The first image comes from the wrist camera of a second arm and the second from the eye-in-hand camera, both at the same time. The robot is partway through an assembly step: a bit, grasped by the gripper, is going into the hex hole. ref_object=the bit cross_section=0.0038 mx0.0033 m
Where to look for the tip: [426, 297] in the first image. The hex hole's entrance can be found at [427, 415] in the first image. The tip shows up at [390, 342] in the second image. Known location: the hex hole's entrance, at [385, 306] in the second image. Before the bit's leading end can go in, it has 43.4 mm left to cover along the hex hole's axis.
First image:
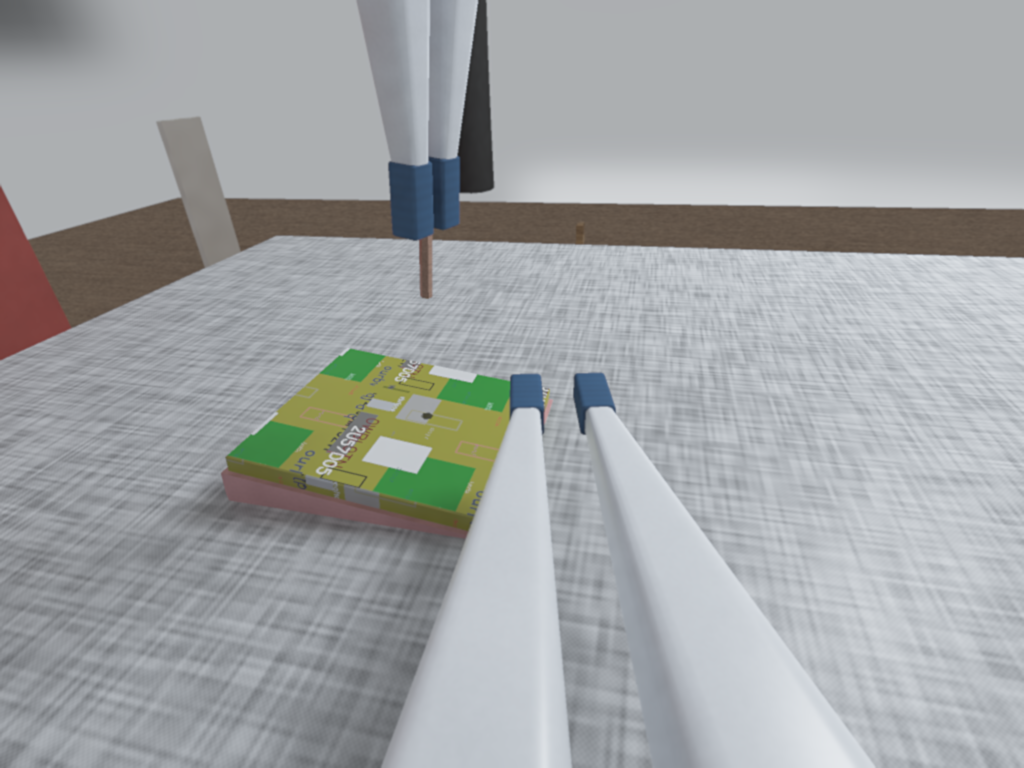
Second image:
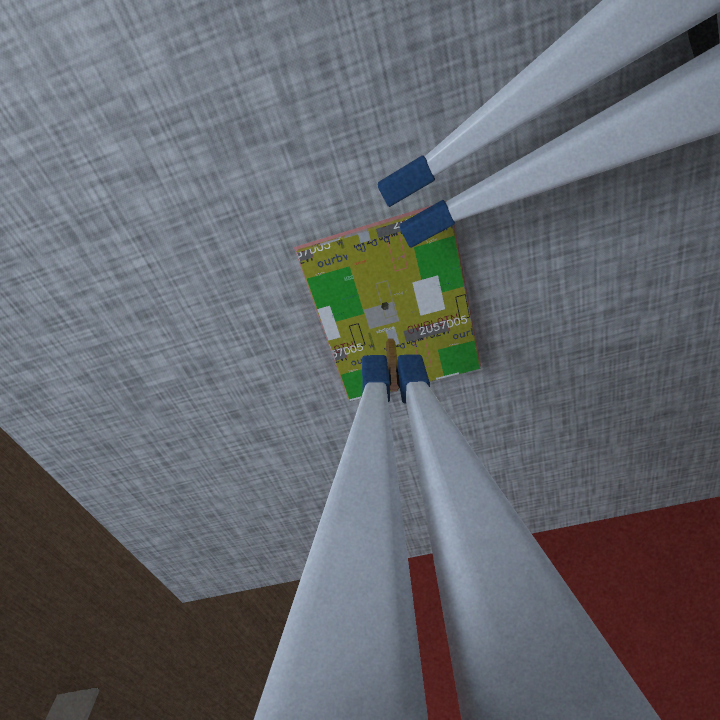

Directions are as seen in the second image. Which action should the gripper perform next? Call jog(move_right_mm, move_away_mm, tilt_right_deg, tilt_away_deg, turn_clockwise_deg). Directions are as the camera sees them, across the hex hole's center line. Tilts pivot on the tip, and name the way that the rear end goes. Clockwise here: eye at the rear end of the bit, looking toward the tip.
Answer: jog(-0.2, -0.1, 1, -2, -16)
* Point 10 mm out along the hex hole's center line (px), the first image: [427, 391]
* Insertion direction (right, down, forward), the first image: [-0.09, 0.85, 0.53]
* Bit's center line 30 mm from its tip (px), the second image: [393, 381]
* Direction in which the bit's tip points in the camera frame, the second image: [0.03, -0.47, 0.88]
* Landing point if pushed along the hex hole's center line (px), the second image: [385, 306]
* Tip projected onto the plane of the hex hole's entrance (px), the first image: [426, 416]
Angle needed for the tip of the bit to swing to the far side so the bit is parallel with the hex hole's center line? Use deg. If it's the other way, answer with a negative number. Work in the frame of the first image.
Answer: 2
